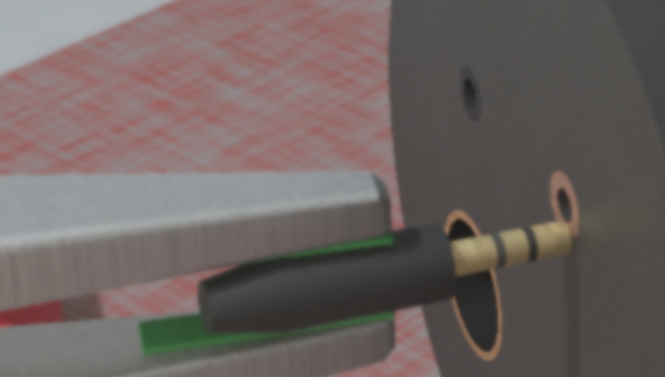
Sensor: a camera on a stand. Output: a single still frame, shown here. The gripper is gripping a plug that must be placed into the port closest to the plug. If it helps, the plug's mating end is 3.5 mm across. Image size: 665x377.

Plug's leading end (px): x=568, y=236
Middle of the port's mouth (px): x=564, y=204
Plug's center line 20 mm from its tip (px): x=385, y=272
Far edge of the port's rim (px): x=558, y=206
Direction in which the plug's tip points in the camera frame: [0.92, -0.14, 0.37]
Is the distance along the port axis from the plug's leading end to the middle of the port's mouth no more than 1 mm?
Yes
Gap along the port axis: 0 mm
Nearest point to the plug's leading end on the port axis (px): x=563, y=205
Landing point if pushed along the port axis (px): x=570, y=236
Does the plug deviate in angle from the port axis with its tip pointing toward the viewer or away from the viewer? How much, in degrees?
1 degree away
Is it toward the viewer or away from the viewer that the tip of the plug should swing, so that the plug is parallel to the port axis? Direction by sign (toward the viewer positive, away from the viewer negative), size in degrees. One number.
1
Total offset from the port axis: 3 mm
